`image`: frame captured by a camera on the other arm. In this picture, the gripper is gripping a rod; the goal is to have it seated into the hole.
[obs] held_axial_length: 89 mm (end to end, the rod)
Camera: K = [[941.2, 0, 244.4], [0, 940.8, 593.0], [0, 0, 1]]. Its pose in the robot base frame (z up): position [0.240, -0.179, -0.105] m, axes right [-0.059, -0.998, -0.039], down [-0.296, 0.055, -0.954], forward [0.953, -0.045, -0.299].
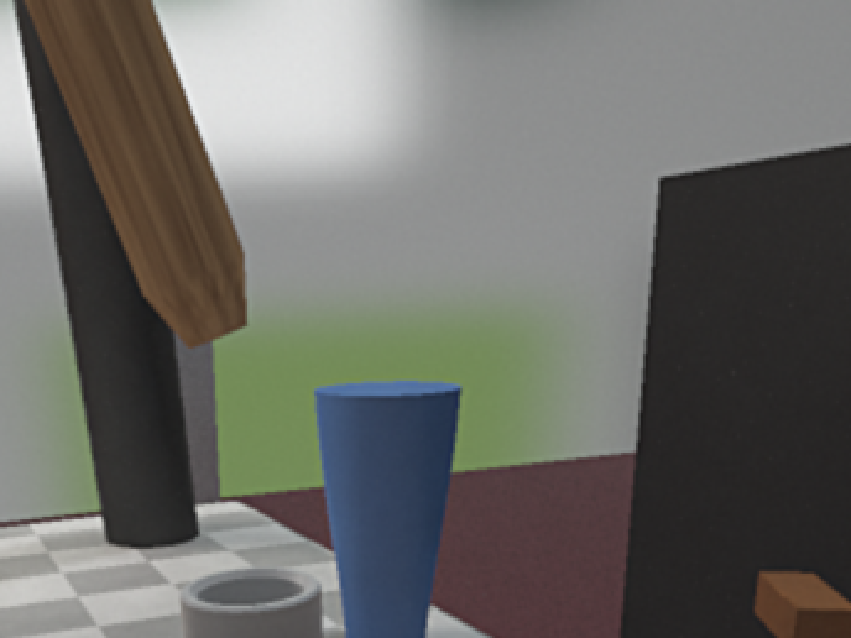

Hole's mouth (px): (249, 586)
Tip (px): (218, 336)
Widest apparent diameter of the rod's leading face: 64 px
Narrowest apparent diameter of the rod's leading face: 4 px
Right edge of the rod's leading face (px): (247, 324)
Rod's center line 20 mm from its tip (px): (152, 165)
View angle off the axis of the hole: 72.8°
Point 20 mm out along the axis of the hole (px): (238, 424)
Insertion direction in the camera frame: [0.07, 0.95, 0.30]
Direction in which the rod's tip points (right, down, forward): [0.36, 0.88, 0.30]
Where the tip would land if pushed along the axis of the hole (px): (236, 577)
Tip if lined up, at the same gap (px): (232, 337)

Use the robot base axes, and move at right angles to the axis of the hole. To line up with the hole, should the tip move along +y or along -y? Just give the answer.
-y

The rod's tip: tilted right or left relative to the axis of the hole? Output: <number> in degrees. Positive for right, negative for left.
17.4

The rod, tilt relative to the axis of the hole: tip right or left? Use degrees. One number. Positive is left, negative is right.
-17.4

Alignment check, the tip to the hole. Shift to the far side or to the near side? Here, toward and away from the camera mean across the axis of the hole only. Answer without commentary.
Near side

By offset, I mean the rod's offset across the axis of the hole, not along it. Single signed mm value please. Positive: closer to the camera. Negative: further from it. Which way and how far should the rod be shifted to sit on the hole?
4.2

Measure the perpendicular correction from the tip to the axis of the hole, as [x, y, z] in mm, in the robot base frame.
[-4.3, -1.5, 0.0]

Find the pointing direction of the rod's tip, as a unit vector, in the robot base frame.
[0.01, -0.33, -0.95]

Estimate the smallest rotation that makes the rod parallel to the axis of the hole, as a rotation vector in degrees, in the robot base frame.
[17, 0, 0]

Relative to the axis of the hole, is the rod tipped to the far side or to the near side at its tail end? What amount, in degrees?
1.0° to the near side

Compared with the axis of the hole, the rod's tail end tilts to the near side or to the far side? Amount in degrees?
1.0° to the near side
